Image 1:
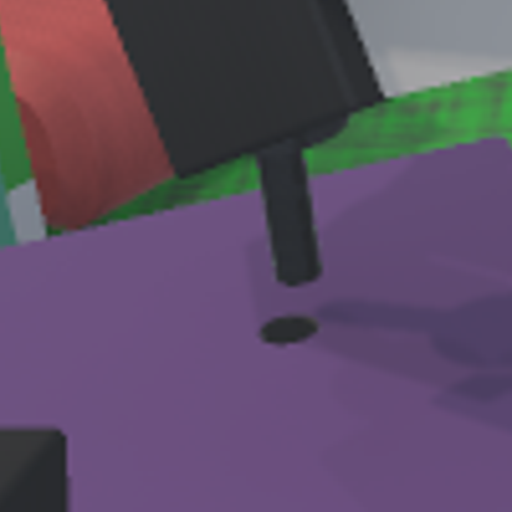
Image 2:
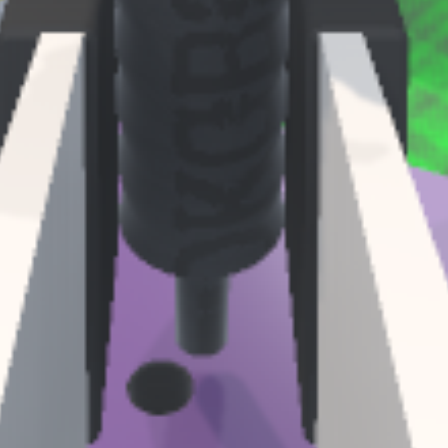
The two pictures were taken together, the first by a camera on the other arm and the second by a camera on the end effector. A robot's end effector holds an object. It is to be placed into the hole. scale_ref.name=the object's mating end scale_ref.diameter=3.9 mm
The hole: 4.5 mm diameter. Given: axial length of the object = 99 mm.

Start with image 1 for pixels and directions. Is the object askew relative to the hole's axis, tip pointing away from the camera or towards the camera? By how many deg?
1° towards
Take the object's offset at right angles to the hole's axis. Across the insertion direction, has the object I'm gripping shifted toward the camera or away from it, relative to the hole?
It has shifted away from the camera.
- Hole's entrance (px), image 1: [289, 329]
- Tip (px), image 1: [298, 275]
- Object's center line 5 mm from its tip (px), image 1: [290, 220]
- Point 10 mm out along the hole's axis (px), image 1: [269, 218]
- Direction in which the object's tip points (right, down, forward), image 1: [0.08, 0.89, 0.44]
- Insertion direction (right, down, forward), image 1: [0.10, 0.88, 0.46]
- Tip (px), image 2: [201, 336]
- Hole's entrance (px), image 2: [160, 387]
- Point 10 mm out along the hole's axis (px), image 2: [155, 297]
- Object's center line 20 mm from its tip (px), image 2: [201, 145]
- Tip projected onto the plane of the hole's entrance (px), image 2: [202, 361]
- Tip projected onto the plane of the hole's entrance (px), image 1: [304, 306]
